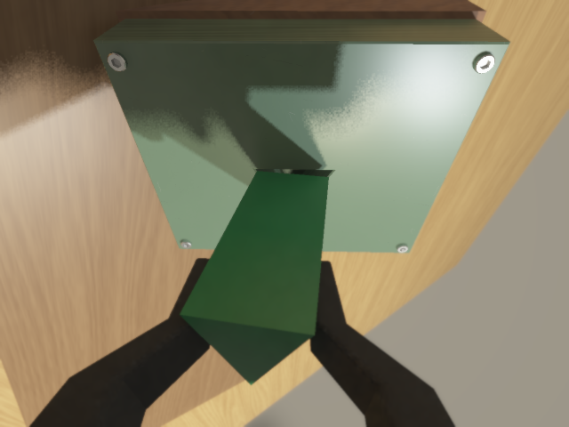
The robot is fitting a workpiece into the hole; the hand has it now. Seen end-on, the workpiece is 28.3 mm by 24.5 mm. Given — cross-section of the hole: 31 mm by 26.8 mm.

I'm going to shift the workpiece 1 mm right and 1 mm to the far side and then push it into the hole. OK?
No. Swing the workpiece's rear end 7.6° right and 11.7° to the far side, pivoting on its tip. Then make that move, and slide it straight in.

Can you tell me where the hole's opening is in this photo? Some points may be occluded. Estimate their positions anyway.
[293, 187]

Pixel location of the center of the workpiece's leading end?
[291, 192]

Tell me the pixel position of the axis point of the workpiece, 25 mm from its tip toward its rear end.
[281, 229]

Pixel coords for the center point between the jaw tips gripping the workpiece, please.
[264, 277]

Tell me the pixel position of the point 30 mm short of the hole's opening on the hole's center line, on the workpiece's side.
[293, 243]

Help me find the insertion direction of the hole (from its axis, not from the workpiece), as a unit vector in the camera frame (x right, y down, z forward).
[0.03, -0.72, 0.70]

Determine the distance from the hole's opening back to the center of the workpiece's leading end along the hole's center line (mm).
5 mm

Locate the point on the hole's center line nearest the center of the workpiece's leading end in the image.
[293, 194]

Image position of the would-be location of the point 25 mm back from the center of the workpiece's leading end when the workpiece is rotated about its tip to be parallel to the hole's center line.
[291, 240]
